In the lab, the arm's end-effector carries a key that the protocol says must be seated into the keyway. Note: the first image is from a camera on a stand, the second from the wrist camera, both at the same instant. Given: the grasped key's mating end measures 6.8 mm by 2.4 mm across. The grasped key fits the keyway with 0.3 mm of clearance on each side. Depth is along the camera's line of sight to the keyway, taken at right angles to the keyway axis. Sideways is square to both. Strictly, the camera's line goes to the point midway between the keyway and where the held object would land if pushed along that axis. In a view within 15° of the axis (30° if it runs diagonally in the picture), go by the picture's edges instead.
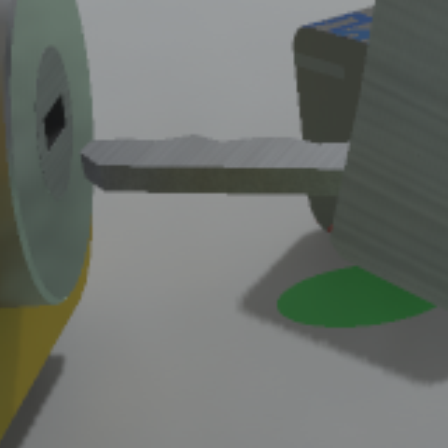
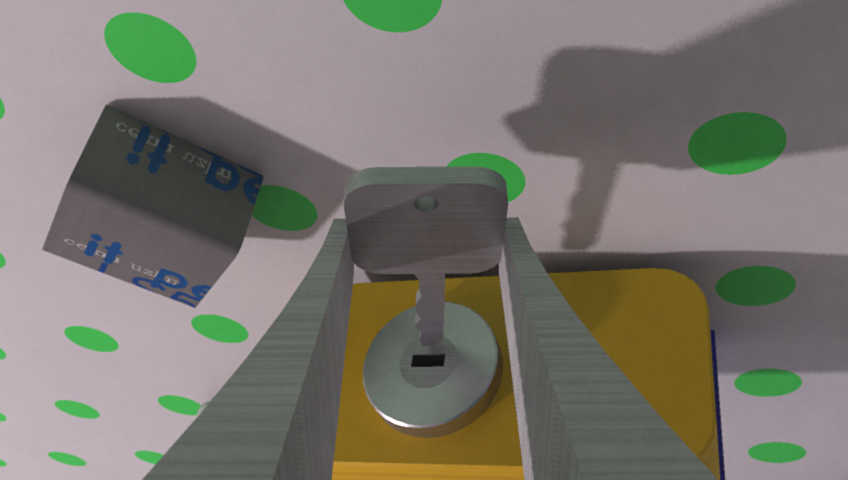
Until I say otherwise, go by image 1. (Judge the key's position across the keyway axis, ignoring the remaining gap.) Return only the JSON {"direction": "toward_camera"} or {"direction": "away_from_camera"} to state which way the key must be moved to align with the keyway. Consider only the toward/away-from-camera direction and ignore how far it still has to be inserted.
{"direction": "toward_camera"}
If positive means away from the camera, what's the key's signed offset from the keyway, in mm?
+1 mm
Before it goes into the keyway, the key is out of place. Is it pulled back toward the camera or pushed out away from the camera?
Pushed out
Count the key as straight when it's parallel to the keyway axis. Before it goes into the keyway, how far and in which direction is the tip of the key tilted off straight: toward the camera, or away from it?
17° away from the camera
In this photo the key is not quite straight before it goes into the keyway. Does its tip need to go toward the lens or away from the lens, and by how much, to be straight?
Toward the lens, 17°
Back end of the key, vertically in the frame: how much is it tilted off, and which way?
4°, down
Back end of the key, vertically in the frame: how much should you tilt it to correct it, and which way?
4°, up
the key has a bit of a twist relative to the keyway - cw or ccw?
ccw
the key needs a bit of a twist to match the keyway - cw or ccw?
cw
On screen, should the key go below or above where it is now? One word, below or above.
above
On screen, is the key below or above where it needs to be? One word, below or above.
below
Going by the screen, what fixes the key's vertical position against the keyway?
Bring it higher
